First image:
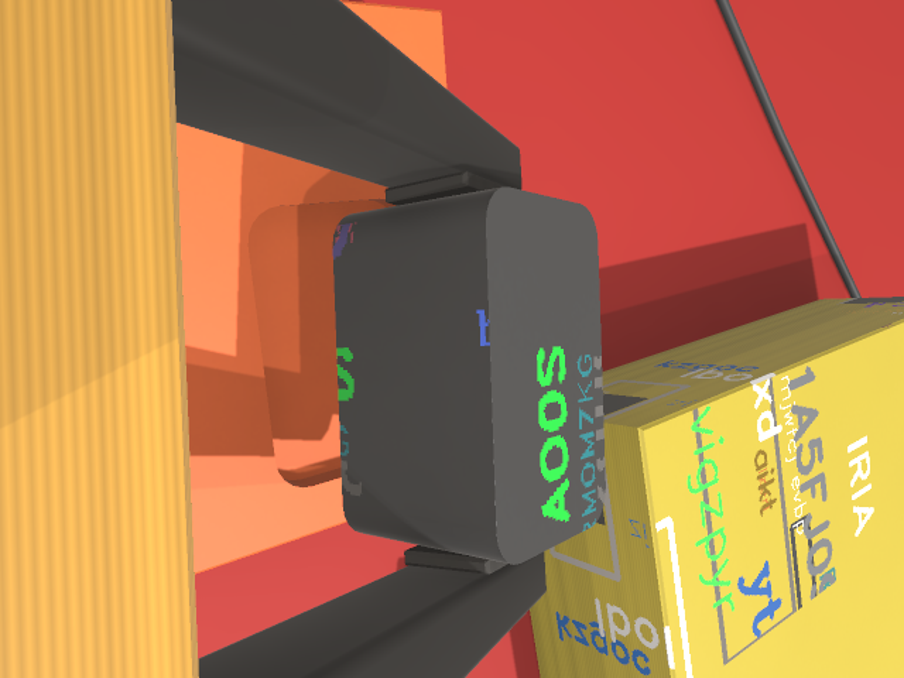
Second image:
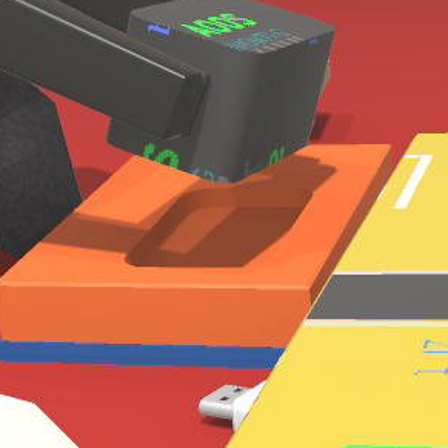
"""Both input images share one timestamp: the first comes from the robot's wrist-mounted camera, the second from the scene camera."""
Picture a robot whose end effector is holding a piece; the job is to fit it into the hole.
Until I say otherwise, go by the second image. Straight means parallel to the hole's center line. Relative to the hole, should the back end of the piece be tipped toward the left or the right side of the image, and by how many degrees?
Toward the left side, 18 degrees
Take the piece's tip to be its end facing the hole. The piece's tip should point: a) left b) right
b
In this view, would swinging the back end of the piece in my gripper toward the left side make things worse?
No
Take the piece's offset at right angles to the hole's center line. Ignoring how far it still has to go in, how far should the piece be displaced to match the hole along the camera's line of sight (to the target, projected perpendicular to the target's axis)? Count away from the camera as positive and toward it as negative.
+1.9 mm
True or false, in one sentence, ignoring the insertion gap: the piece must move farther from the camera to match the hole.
True, it must move farther from the camera.
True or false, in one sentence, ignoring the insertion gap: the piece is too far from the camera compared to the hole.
False, it is not too far from the camera.
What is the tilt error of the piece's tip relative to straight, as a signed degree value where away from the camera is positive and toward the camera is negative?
+2°
